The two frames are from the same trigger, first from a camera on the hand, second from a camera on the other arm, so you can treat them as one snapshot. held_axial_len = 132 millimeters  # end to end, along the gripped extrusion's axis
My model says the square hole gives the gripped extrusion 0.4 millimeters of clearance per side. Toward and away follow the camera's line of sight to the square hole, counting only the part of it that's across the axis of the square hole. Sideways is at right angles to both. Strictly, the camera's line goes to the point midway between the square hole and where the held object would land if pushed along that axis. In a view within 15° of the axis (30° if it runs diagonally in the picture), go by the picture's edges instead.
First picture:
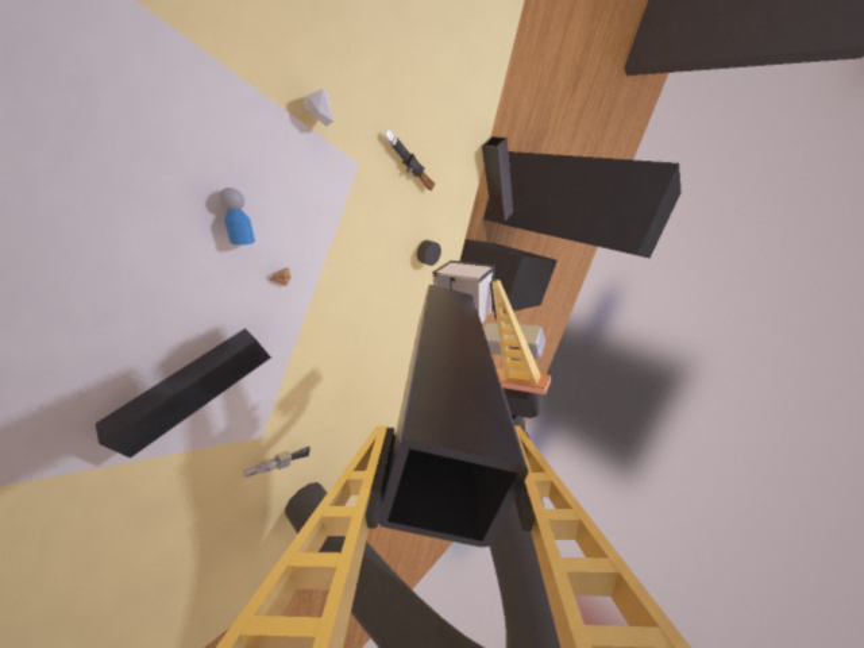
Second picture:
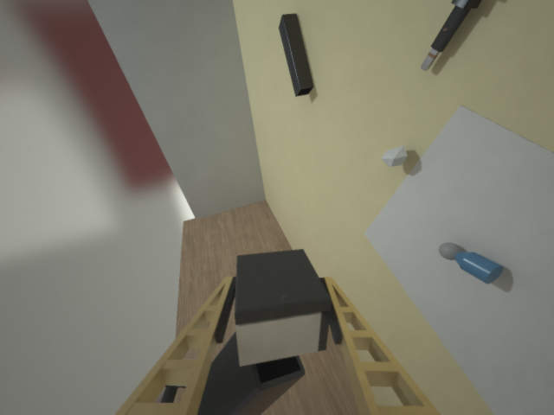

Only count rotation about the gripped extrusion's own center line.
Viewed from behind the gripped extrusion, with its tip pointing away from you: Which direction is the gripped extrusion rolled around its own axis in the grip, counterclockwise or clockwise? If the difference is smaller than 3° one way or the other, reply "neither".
Clockwise
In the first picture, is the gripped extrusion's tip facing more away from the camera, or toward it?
Away
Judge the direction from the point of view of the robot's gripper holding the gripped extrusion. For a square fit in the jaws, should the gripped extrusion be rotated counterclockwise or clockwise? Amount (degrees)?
16° counterclockwise
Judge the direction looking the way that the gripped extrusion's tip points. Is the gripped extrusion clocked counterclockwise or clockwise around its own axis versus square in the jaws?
Clockwise
